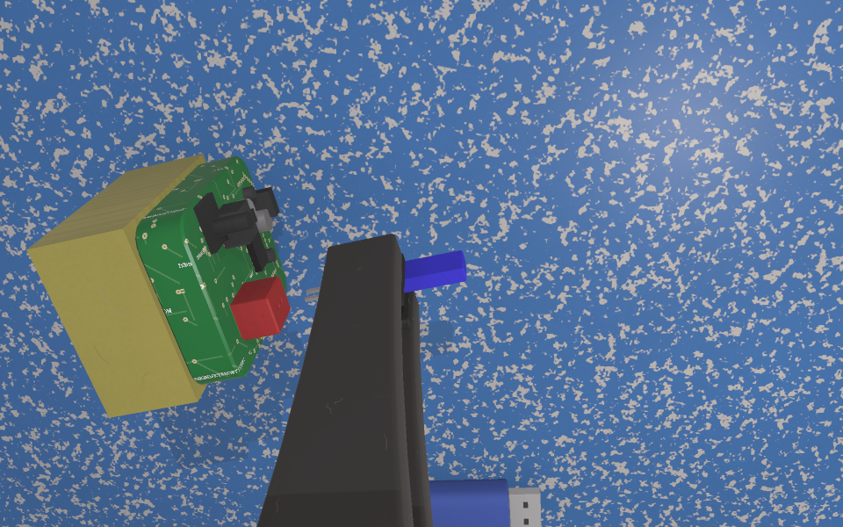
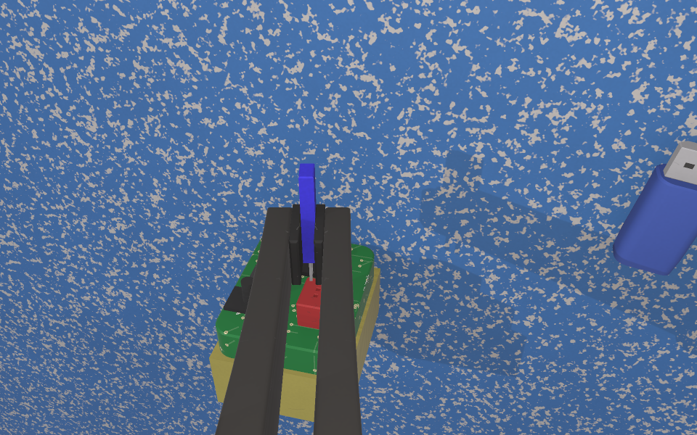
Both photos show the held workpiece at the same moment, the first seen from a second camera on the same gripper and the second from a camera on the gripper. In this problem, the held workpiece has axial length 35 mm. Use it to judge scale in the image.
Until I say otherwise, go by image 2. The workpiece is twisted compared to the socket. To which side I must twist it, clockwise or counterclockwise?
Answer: Clockwise

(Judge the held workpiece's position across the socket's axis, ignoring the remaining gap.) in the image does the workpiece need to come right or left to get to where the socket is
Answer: right

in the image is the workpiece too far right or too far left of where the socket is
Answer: too far left

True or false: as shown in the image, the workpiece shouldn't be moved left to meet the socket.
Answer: True
